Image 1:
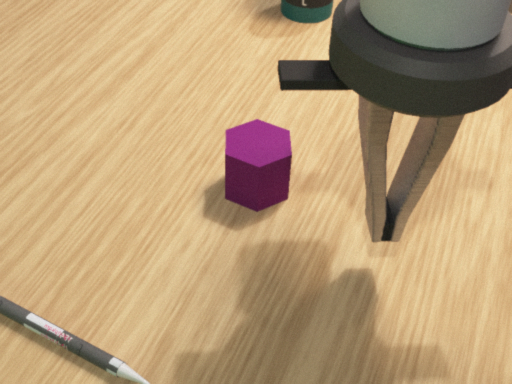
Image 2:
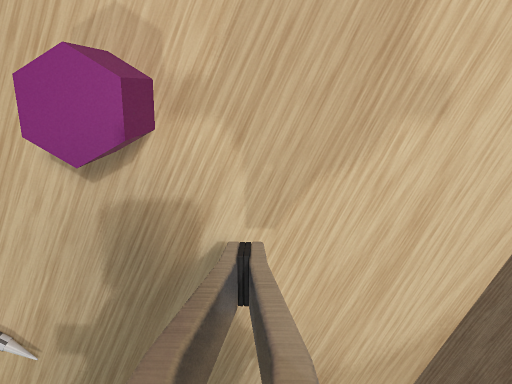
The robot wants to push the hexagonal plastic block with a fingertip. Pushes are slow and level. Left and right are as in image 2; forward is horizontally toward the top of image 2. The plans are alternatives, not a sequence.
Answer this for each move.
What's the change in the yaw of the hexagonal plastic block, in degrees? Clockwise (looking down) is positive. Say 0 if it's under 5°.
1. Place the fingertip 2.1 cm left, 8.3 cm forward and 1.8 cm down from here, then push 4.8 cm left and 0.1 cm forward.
-37
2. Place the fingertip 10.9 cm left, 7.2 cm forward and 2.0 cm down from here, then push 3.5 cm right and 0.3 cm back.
0
